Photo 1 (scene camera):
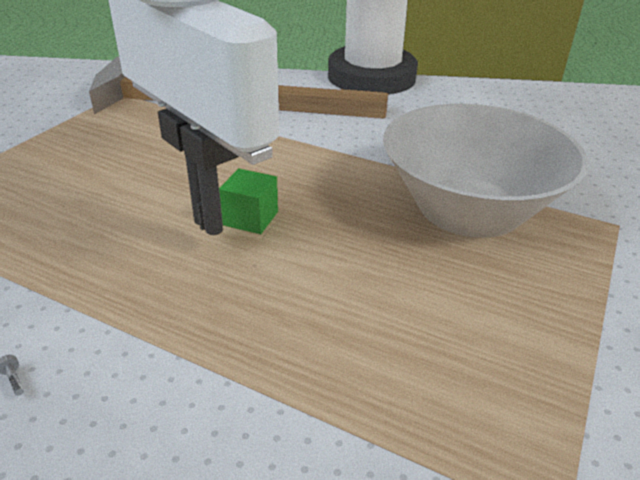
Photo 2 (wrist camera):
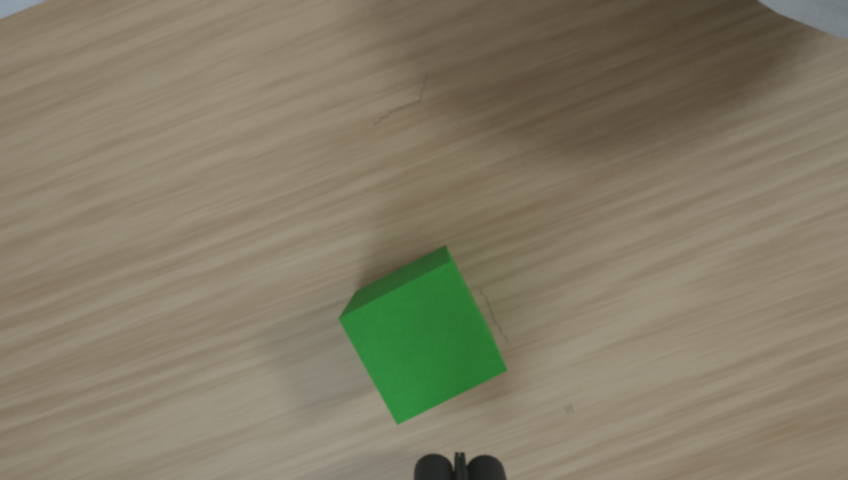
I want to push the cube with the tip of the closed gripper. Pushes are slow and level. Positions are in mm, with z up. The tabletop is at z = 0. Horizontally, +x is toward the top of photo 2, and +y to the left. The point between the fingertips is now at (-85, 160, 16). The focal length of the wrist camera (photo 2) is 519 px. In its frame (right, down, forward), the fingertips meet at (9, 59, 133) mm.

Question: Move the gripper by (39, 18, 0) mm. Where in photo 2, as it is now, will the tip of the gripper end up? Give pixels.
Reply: (388, 322)

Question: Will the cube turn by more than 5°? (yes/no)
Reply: yes
